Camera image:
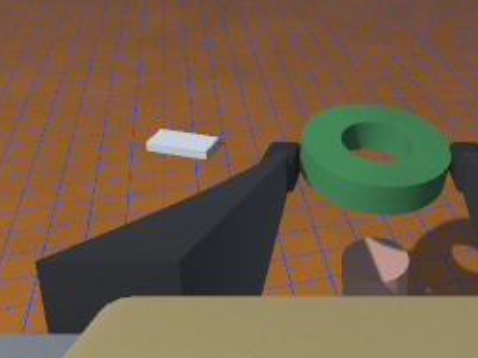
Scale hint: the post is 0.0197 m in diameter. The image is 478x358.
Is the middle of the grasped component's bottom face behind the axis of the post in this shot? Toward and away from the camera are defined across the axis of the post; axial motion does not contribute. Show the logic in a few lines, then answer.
Lower end at [372, 168], post at [375, 258]
Gap along the axis ≈ 25.3 mm
Pushed straight on, it lands at [370, 237]
Its miss has a component of 20.8 px away from the viewer
Scale that way ≈ 2.2 px/mm
Offset = 20.8 / 2.2 = 9.5 mm
Answer: yes

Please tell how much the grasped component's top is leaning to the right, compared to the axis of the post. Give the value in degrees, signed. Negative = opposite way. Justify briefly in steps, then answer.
Lower end at [372, 168]
10 mm back along its center line: [377, 139]
If it were straight, that would be at [373, 138]
The difference has a component of 4.6 px to the right
At about 3.65 px/mm, that's 4.6 / 3.65 = 1.3 mm
Its top leans asin(1.3 / 10) = 7° that way, so its lower end points to the left
Answer: 7

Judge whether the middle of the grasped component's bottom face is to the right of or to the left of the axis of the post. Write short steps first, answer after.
Lower end at [372, 168], post at [375, 258]
Gap along the axis ≈ 25.3 mm
Pushed straight on, it lands at [370, 237]
Its miss has a component of 4.8 px to the left
Scale that way ≈ 3.34 px/mm
Offset = 4.8 / 3.34 = 1.4 mm
Answer: left

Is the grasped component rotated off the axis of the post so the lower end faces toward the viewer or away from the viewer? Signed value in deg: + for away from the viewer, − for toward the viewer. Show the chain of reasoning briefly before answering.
Lower end at [372, 168]
10 mm back along its center line: [377, 139]
If it were straight, that would be at [373, 138]
The difference has a component of 0.5 px toward the viewer
At about 1.84 px/mm, that's 0.5 / 1.84 = 0.3 mm
Its top leans asin(0.3 / 10) = 2° that way, so its lower end points away from the viewer
Answer: 2
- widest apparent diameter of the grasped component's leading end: 146 px
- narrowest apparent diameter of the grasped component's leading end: 83 px
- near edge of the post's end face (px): [374, 282]
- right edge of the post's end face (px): [408, 259]
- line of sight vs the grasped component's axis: 56°
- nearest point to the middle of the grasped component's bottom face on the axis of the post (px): [377, 187]
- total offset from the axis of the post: 9.6 mm
